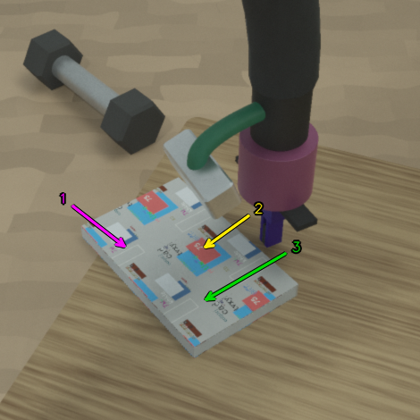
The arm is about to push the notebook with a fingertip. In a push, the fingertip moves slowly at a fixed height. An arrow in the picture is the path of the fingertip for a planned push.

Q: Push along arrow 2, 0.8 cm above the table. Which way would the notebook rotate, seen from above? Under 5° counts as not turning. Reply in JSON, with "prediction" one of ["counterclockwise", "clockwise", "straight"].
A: {"prediction": "straight"}
